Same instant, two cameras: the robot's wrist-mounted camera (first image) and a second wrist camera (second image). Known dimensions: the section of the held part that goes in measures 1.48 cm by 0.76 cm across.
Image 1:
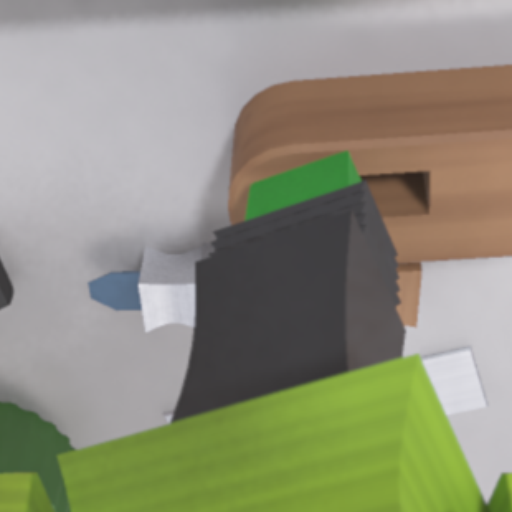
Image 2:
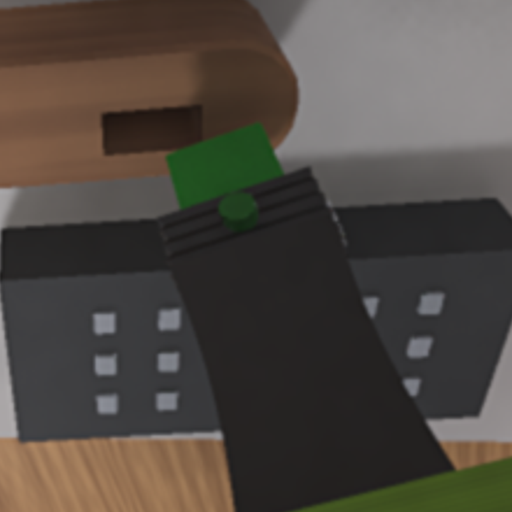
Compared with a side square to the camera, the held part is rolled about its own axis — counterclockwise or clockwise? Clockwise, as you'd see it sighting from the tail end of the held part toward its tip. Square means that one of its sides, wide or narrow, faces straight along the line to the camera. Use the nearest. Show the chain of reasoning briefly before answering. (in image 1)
Across its tip, its midline runs from [263, 202] to [355, 171]
Square to the camera, that would run from [259, 184] to [358, 190]
So it's rolled about 25° counterclockwise
Final answer: counterclockwise

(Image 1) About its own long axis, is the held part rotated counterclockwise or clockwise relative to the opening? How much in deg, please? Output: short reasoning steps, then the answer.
Across its tip, its midline runs from [263, 202] to [355, 171]
Matched to the opening, that would run from [259, 189] to [358, 184]
So it's rolled about 18° counterclockwise
Final answer: counterclockwise, 18°

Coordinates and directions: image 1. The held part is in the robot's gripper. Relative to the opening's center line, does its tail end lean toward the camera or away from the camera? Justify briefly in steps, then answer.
If it were straight, the held part would be seen about 36° from end-on
It's seen about 31° from end-on
Its tail end leans 36 - 31 = 5° toward the camera, so its tip points away from the camera
Final answer: toward

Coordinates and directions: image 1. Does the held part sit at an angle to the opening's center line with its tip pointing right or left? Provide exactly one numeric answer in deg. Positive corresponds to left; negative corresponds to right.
-2

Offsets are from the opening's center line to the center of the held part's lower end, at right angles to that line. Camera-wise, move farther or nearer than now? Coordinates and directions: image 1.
Farther

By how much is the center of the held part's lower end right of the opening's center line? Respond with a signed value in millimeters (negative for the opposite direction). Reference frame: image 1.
-9.7

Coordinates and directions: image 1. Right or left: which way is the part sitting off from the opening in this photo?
left
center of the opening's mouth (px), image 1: [377, 196]
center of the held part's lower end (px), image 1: [309, 187]
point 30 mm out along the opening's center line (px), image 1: [391, 341]
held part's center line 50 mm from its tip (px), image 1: [293, 439]
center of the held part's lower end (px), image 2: [218, 155]
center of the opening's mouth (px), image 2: [152, 130]
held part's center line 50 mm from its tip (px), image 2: [334, 472]
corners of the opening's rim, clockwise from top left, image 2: [100, 112], [202, 104], [201, 148], [103, 156]
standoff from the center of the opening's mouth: 2.1 mm
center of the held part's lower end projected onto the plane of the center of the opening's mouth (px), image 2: [215, 147]
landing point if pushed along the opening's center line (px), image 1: [309, 178]

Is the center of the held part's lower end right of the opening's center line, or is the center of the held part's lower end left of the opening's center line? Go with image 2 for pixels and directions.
right

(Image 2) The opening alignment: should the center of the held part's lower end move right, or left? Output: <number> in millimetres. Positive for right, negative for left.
-8.4
